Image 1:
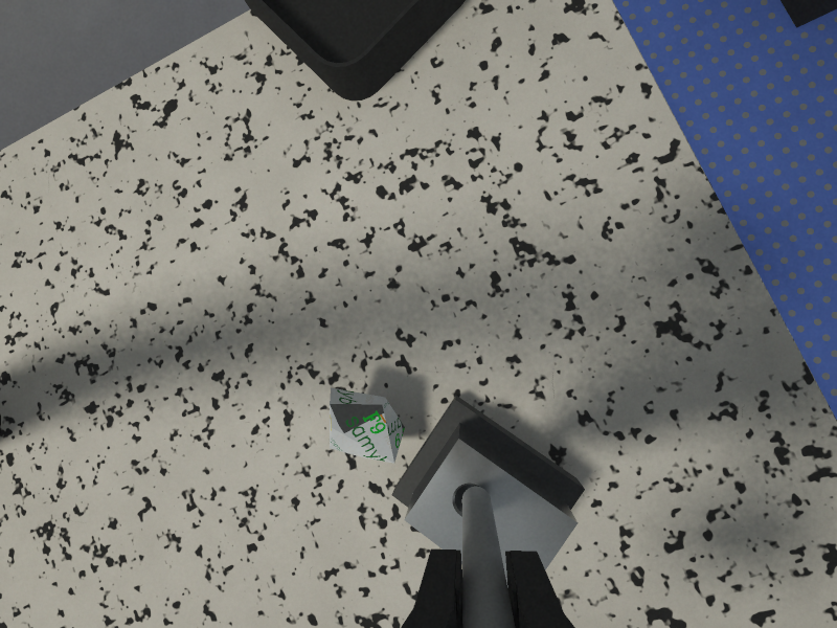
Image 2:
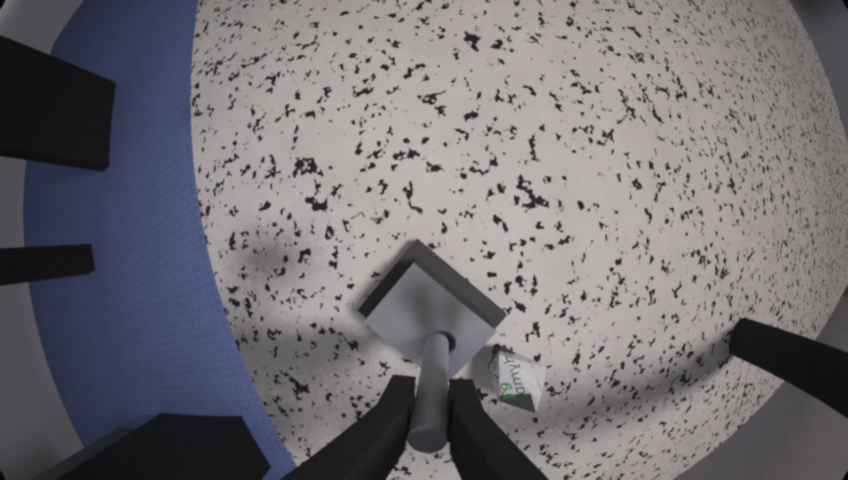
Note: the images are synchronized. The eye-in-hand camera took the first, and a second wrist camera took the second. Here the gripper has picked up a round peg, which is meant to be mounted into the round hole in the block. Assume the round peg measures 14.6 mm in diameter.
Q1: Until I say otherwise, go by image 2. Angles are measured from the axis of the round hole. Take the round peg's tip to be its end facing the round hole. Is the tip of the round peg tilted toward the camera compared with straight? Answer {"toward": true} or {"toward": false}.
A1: {"toward": true}

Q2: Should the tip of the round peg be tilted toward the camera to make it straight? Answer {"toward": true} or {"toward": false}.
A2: {"toward": false}

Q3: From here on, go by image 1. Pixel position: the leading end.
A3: [476, 501]

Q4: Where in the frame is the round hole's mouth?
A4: [470, 501]

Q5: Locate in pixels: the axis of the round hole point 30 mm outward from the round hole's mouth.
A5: [470, 533]

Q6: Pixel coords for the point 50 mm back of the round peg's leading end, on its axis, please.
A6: [482, 558]

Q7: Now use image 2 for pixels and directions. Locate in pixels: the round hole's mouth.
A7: [442, 343]

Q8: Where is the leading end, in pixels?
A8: [437, 343]

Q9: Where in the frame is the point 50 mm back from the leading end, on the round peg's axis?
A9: [433, 382]

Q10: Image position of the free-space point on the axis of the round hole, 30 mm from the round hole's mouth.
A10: [442, 362]

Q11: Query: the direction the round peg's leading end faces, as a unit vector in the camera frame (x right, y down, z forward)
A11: [0.08, -0.06, 0.99]

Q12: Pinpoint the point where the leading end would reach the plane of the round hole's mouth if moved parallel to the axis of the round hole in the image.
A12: [437, 343]

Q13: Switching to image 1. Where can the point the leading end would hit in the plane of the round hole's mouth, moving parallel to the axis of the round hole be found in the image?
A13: [476, 500]
